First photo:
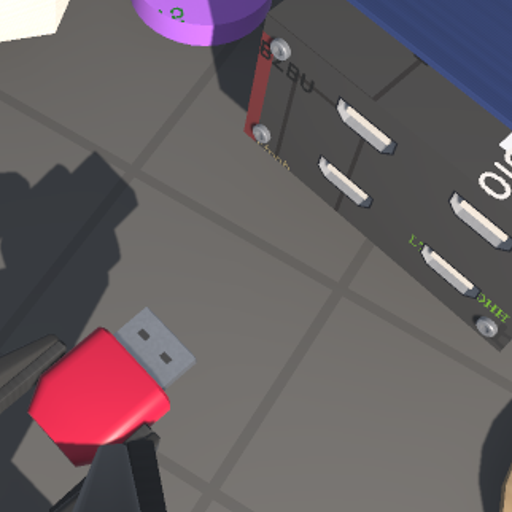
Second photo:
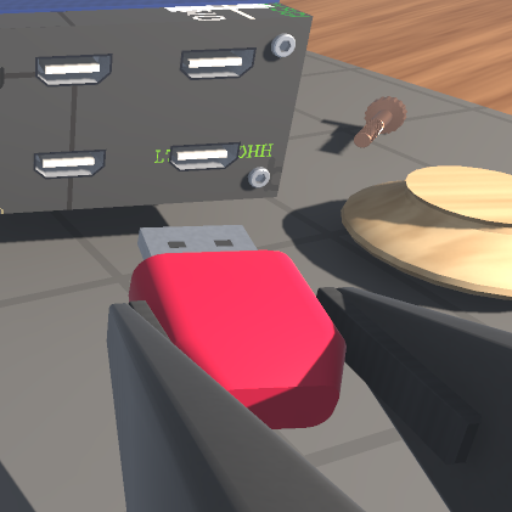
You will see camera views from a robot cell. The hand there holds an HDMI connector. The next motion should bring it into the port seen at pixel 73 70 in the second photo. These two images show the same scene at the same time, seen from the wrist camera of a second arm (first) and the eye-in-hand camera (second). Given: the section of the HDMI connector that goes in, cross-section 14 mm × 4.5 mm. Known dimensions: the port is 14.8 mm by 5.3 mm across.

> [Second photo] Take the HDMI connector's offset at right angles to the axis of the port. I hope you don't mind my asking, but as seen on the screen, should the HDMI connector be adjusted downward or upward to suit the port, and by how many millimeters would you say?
Upward, 7.9 mm
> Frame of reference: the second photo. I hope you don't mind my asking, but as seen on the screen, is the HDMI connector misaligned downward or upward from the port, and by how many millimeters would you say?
Downward, 7.9 mm
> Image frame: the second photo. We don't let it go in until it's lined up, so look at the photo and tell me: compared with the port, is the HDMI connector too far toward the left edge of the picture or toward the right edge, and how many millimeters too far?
Toward the right edge, 4.1 mm
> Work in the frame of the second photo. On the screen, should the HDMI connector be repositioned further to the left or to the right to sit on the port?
It should be repositioned further to the left.
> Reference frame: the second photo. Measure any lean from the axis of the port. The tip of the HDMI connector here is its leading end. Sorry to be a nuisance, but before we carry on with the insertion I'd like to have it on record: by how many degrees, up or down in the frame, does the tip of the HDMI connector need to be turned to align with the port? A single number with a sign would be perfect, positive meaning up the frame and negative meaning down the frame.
-8°
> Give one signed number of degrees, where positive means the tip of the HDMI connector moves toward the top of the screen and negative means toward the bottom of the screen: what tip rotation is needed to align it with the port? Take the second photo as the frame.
-8
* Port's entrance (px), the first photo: [364, 128]
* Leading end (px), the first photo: [172, 335]
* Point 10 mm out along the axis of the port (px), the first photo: [331, 156]
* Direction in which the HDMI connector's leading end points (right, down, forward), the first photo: [0.75, -0.64, 0.18]
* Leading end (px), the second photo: [187, 238]
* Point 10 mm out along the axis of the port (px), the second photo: [84, 84]
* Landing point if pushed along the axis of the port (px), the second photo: [90, 107]
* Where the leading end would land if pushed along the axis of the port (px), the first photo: [370, 163]
